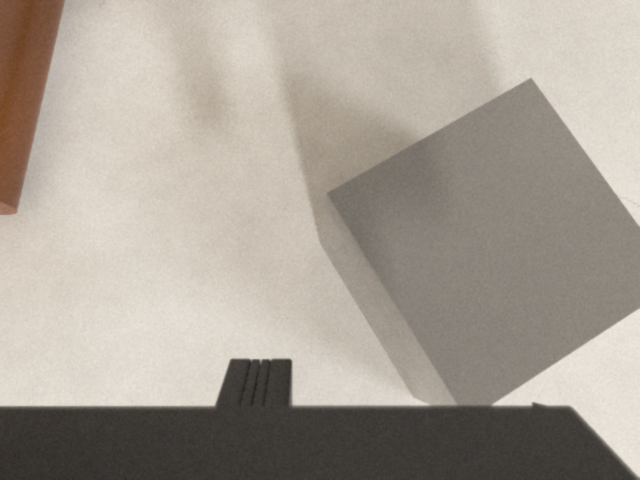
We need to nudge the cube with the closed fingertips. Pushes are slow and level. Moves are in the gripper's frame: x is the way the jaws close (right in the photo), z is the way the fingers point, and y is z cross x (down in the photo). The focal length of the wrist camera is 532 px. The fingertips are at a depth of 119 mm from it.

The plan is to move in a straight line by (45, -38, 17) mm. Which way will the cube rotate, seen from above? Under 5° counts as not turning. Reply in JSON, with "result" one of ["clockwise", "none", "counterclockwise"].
{"result": "clockwise"}

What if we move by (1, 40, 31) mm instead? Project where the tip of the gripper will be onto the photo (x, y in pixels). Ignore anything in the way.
(274, 458)
